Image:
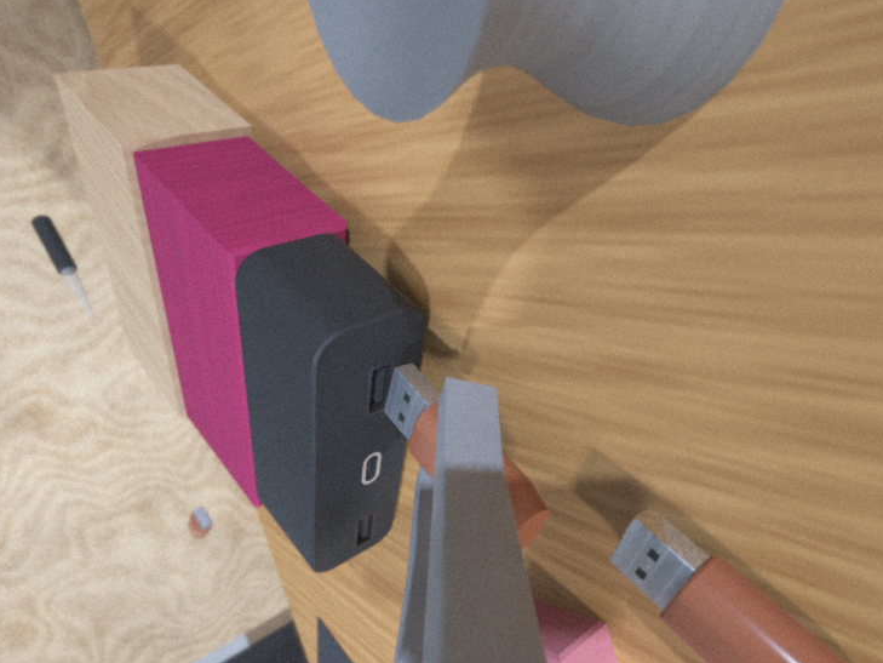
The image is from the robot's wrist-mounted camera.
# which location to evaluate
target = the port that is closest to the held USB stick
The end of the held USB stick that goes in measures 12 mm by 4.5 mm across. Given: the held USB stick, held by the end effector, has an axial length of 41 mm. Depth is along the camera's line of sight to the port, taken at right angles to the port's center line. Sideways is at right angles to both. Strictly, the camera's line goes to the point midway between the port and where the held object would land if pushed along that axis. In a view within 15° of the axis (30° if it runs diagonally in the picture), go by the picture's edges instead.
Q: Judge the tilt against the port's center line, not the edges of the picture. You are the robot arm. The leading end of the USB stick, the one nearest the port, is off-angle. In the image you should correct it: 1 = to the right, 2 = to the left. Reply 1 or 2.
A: 2
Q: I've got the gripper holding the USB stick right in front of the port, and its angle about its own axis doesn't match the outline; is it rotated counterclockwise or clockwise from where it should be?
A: It's rotated 5.9° clockwise from where it should be.
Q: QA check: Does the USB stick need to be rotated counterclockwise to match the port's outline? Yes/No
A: Yes
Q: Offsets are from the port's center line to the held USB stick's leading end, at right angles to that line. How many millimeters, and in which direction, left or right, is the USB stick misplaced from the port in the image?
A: 2.8 mm, right
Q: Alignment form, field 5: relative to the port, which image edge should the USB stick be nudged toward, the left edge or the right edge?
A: Left edge
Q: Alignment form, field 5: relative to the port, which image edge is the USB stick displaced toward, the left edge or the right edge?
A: Right edge
